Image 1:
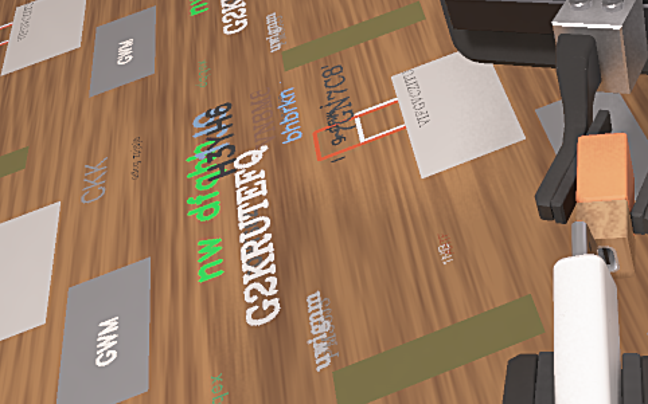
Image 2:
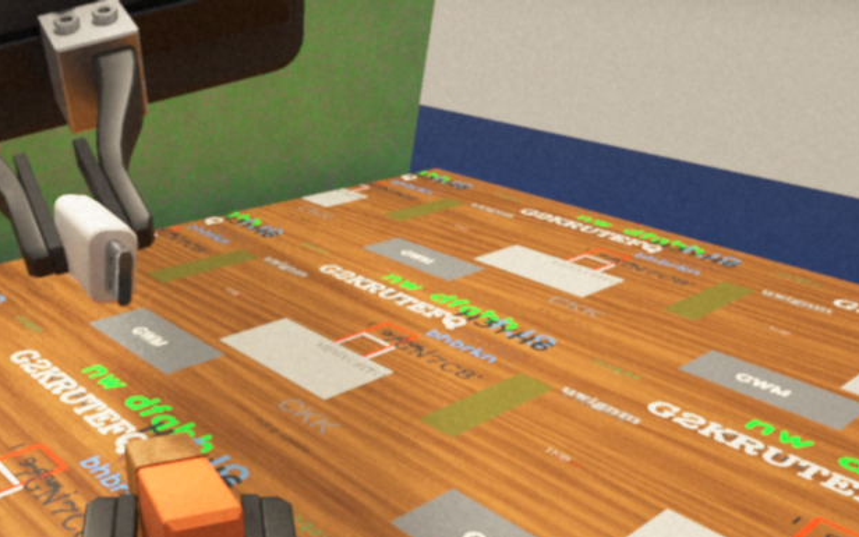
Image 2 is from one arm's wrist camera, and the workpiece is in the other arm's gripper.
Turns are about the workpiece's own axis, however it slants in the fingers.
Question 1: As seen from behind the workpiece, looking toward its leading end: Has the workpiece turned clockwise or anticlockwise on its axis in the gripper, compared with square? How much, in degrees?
16 degrees anticlockwise
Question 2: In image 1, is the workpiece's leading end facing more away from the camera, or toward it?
Away
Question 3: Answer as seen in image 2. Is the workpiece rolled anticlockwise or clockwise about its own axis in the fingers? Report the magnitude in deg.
16 degrees clockwise
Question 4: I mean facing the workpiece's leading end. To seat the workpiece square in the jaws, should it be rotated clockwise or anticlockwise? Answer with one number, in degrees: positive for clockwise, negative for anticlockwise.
-16
